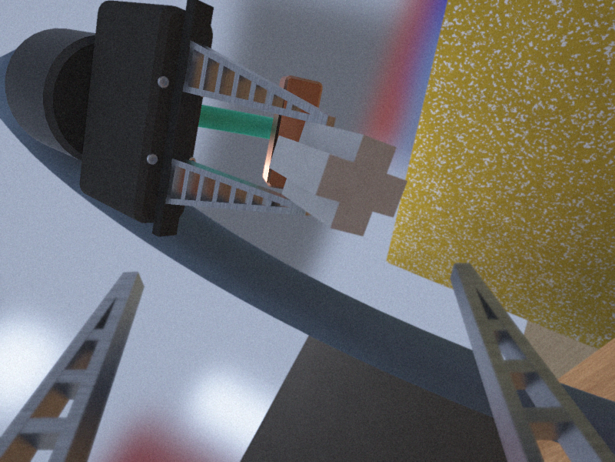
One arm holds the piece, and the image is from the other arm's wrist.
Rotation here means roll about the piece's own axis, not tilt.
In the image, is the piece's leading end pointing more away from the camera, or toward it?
toward

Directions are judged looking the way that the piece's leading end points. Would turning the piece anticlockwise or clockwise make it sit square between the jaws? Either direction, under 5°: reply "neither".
clockwise

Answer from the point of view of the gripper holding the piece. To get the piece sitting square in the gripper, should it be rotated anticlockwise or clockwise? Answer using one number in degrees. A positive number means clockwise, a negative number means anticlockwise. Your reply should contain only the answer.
6

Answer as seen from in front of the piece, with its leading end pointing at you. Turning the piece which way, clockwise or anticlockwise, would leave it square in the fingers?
anticlockwise
